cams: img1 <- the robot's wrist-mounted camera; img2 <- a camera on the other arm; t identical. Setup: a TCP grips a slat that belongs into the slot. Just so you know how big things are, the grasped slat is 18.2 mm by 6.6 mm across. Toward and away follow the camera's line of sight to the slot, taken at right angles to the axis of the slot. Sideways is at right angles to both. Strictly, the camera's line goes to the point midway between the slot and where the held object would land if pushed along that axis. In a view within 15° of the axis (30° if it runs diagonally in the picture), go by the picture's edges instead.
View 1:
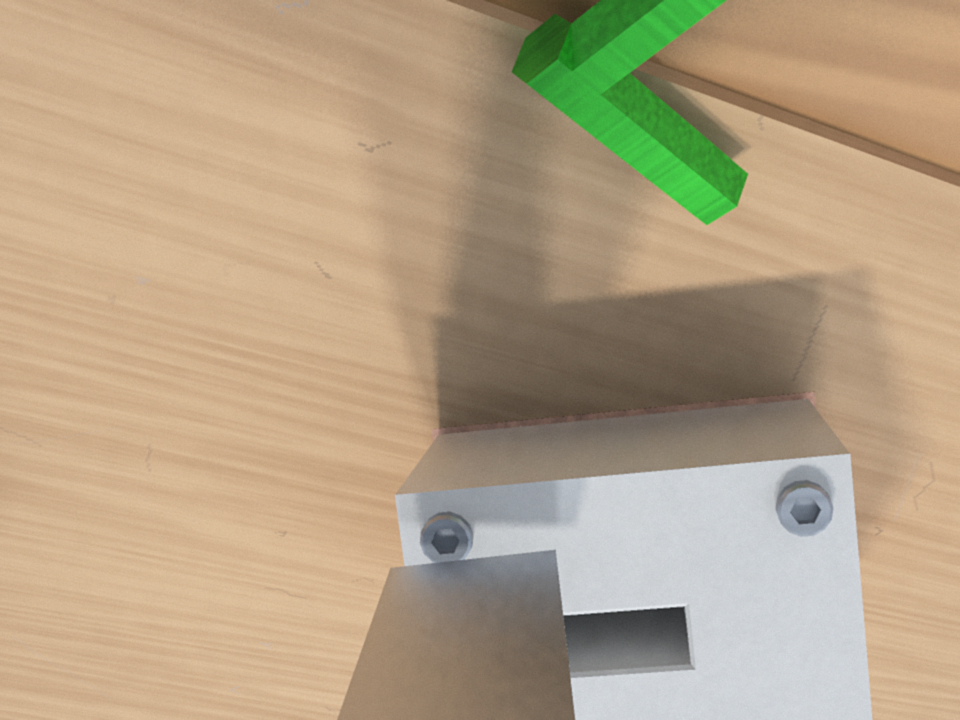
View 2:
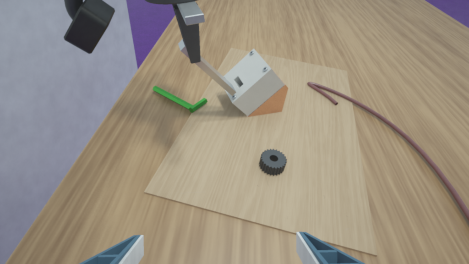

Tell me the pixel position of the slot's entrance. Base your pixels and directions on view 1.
[606, 642]
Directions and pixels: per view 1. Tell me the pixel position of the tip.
[476, 587]
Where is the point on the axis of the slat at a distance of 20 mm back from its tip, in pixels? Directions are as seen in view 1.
[469, 651]
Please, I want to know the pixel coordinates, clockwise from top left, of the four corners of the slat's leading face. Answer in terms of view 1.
[390, 567], [555, 549], [562, 607], [398, 624]
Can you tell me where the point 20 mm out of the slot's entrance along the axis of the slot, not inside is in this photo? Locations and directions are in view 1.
[602, 718]
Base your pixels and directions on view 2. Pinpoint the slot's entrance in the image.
[238, 81]
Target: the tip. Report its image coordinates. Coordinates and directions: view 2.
[232, 90]
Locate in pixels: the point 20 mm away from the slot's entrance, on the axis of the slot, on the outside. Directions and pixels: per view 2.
[228, 72]
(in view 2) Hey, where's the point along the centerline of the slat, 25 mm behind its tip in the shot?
[218, 77]
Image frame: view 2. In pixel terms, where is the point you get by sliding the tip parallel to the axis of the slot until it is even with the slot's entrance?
[235, 93]
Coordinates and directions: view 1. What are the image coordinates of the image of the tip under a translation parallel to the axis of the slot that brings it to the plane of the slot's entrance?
[483, 567]
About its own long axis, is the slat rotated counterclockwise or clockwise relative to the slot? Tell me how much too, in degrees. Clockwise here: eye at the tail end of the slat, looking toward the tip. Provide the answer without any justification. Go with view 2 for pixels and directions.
0.0 degrees
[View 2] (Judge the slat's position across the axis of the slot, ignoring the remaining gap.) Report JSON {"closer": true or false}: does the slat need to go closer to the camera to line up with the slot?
{"closer": false}
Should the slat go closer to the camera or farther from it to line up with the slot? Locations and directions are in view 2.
Farther
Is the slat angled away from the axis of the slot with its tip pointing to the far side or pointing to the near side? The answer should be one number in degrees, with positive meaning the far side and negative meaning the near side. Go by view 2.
-5.6
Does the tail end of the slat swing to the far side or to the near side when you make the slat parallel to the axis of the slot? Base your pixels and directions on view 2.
near side
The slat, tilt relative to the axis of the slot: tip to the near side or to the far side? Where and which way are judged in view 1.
far side
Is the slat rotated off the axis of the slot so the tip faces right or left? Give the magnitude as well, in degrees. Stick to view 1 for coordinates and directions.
4.8 degrees left
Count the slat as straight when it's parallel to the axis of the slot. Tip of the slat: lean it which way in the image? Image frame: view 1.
Right
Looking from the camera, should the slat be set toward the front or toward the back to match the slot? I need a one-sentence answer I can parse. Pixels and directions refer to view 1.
It should be set toward the back.
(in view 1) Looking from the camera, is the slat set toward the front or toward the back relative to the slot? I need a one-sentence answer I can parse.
It is set toward the front.
